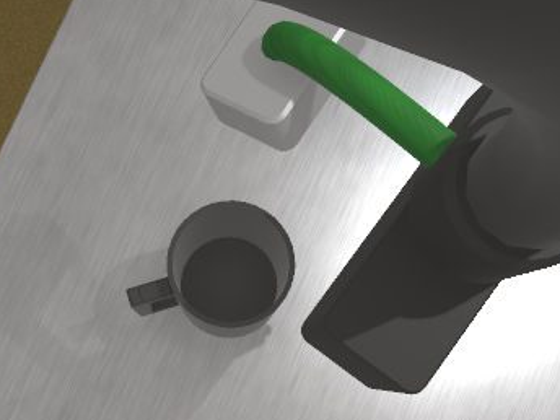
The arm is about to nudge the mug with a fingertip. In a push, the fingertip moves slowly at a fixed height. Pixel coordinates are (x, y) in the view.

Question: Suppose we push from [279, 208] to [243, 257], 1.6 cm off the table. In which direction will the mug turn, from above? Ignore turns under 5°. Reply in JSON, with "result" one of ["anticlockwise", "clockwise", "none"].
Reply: {"result": "none"}
